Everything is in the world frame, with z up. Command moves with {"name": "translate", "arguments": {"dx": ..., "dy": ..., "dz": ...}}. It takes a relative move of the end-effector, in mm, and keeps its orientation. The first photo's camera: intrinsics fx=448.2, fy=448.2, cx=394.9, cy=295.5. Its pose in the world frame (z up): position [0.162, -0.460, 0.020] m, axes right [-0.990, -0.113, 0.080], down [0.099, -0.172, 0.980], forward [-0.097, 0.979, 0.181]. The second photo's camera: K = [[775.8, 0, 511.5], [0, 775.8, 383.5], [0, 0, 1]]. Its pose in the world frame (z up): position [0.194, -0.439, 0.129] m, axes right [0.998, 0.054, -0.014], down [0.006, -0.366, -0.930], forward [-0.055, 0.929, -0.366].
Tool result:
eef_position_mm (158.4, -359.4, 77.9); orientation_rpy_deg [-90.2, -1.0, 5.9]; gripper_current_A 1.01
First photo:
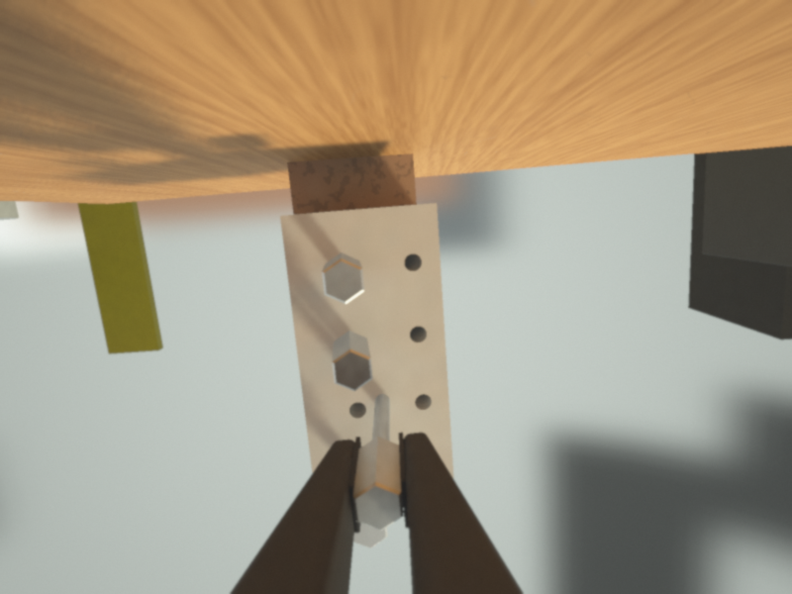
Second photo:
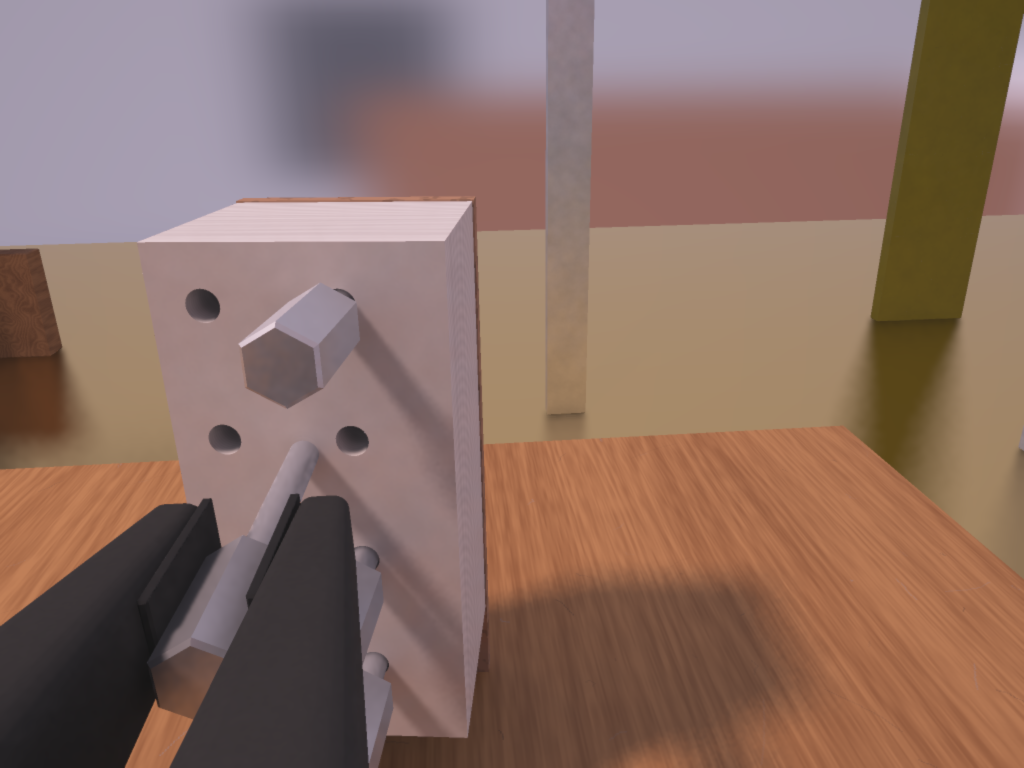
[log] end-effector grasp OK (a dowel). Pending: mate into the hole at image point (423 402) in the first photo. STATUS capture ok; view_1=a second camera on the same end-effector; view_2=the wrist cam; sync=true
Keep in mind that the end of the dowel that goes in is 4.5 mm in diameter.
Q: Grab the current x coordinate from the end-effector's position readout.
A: 158.4 mm

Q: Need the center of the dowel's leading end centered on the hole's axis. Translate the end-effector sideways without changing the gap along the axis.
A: {"name": "translate", "arguments": {"dx": -12.4, "dy": 0.0, "dz": 2.1}}

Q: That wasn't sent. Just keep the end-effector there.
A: {"name": "translate", "arguments": {"dx": 0.0, "dy": 0.0, "dz": 0.0}}

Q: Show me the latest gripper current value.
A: 1.01 A
